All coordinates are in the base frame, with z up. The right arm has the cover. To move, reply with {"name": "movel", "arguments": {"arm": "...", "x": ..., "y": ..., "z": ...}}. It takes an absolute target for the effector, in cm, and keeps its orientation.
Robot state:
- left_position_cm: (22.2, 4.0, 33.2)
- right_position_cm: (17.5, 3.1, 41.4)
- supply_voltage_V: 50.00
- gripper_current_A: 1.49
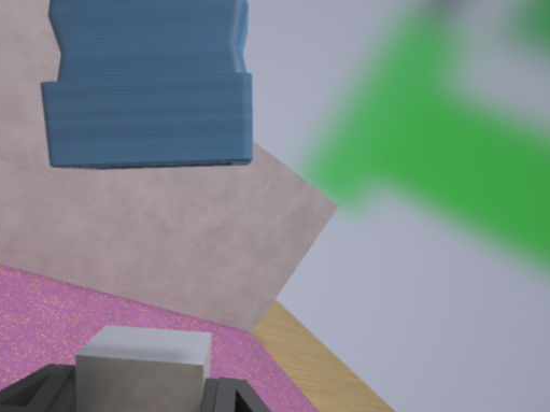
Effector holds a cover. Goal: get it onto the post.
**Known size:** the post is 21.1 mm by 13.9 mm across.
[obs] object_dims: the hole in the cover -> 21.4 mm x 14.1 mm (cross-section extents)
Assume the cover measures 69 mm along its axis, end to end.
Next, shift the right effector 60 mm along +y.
{"name": "movel", "arguments": {"arm": "right", "x": 17.5, "y": 9.1, "z": 41.4}}
